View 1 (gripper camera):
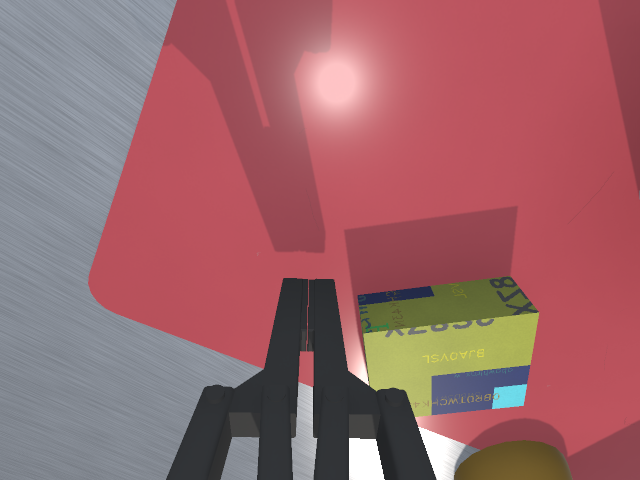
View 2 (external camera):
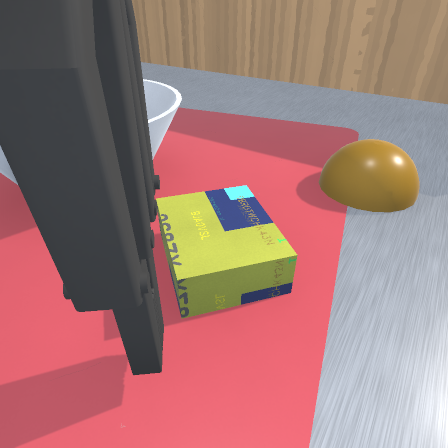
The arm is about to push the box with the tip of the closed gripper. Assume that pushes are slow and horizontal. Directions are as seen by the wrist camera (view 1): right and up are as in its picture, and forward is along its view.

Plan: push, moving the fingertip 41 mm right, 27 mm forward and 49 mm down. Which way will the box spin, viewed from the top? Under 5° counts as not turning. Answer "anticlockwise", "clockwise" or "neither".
anticlockwise

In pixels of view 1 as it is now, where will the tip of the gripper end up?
(399, 387)
